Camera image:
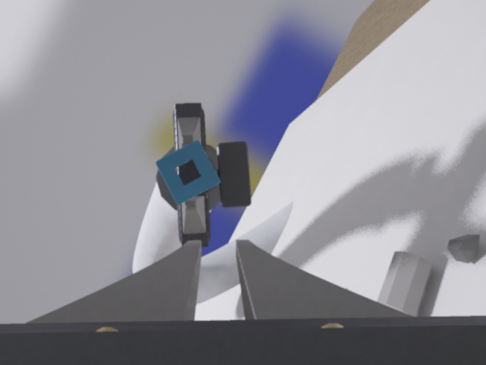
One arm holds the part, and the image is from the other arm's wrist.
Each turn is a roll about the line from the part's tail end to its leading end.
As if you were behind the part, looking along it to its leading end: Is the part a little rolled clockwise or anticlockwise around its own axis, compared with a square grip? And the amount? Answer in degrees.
clockwise, 25°

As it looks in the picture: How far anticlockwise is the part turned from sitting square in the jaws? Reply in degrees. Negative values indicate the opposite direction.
25

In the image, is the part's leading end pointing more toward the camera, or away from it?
toward

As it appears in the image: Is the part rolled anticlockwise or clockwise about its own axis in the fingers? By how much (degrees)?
anticlockwise, 25°

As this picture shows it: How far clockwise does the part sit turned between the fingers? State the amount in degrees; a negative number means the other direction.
-25
